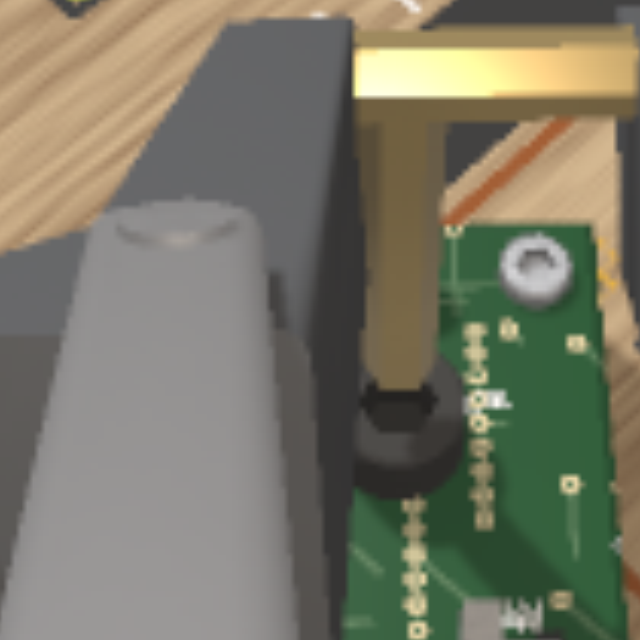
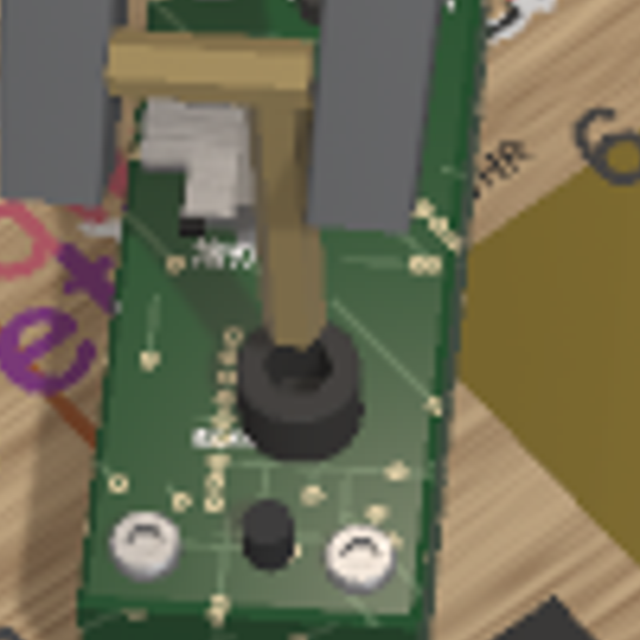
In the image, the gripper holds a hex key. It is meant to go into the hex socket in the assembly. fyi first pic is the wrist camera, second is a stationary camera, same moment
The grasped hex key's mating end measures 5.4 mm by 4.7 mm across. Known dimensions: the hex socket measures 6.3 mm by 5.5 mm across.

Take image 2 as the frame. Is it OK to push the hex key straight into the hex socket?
Yes. It's lined up and straight, so slide it straight in.
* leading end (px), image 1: [399, 362]
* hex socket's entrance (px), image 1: [398, 400]
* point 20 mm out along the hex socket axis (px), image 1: [399, 280]
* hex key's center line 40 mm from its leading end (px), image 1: [402, 62]
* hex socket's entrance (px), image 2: [298, 366]
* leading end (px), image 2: [294, 325]
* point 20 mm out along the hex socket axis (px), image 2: [289, 240]
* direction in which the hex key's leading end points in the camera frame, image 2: [0.02, 0.46, 0.89]
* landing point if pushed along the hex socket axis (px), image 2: [297, 366]
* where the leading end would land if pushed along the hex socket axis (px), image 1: [399, 400]
